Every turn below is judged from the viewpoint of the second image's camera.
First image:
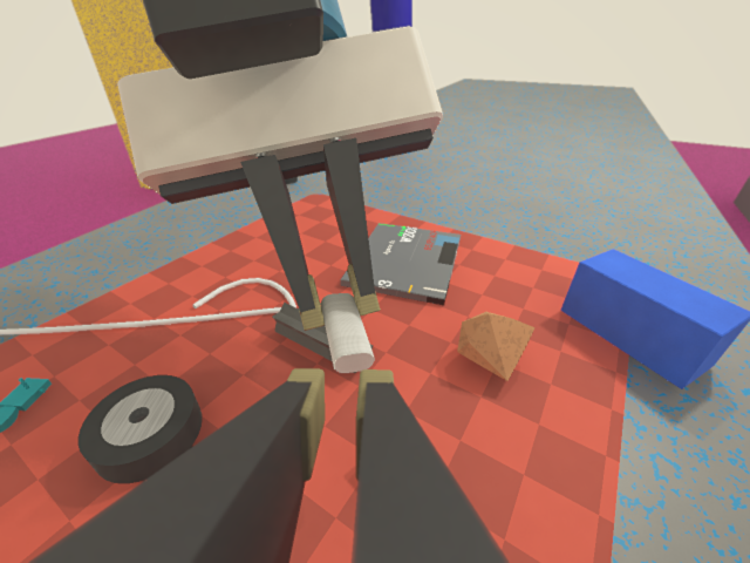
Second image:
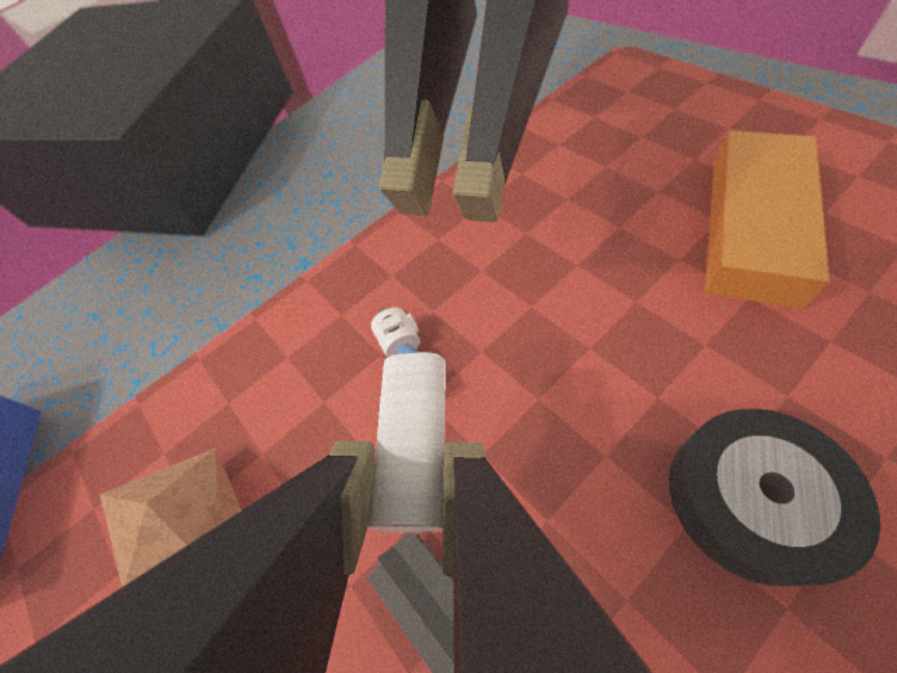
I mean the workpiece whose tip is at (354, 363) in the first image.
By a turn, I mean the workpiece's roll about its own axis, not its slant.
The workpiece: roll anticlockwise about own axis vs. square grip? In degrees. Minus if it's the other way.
11.9
